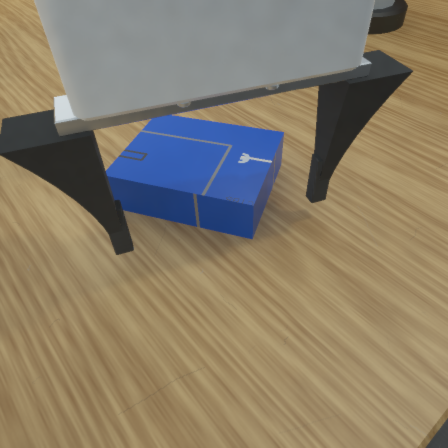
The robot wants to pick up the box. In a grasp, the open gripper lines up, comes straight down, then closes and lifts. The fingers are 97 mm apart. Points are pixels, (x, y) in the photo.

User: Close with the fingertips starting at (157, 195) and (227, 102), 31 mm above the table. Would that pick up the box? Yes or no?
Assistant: No
